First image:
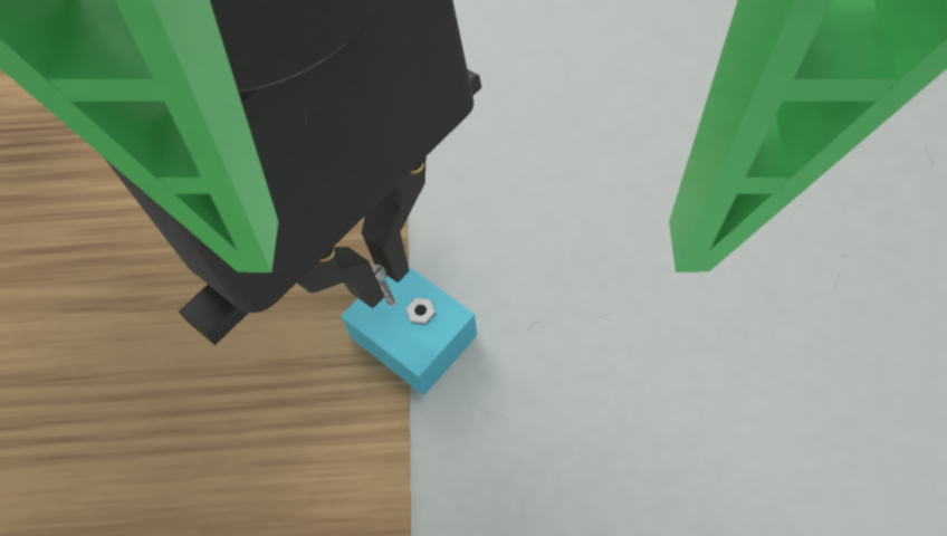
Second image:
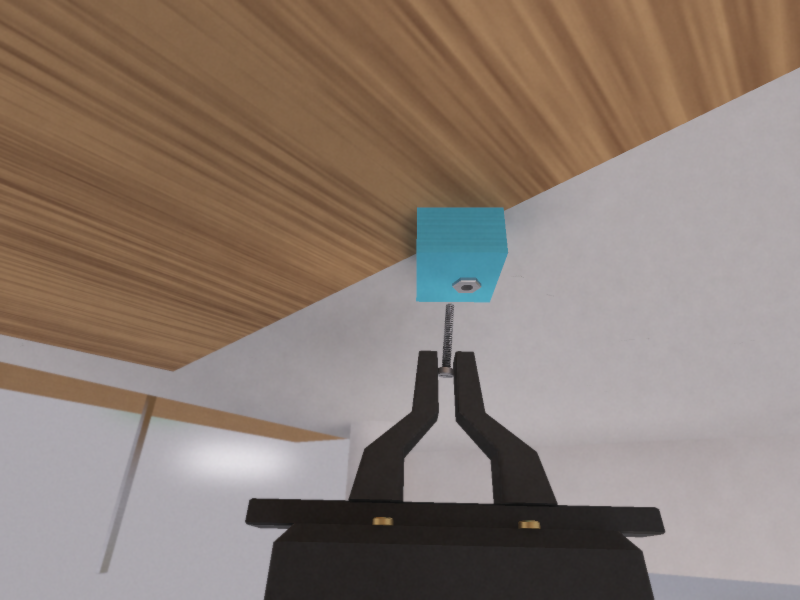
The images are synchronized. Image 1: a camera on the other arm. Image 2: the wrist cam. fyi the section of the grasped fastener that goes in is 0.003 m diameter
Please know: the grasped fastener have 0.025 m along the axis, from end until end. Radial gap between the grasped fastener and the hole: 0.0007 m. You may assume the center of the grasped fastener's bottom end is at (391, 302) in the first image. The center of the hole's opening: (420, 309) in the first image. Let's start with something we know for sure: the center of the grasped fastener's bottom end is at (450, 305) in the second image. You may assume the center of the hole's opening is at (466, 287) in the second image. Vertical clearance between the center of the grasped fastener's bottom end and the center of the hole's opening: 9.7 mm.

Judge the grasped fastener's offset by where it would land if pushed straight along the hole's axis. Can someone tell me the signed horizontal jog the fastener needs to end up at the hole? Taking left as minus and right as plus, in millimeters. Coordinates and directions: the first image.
+8.6 mm
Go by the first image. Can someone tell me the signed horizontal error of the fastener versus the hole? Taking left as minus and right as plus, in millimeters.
-8.6 mm
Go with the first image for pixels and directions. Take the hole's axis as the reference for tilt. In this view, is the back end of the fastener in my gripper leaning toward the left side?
Yes
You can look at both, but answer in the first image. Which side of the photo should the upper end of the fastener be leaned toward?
The right.
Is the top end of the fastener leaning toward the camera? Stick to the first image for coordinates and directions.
Yes
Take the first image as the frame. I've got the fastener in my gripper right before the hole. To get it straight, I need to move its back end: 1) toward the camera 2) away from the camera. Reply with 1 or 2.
2
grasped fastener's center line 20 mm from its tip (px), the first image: (379, 278)
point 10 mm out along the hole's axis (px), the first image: (417, 296)
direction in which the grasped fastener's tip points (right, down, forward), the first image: [0.10, 0.41, 0.91]
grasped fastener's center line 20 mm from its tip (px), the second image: (446, 361)
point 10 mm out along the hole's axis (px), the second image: (468, 312)
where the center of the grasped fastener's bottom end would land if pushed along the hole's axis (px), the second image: (449, 280)
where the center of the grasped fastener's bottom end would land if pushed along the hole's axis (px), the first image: (395, 315)
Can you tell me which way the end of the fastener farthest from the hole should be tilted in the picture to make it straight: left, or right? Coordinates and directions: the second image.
Right
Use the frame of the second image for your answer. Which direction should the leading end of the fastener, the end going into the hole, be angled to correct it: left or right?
left
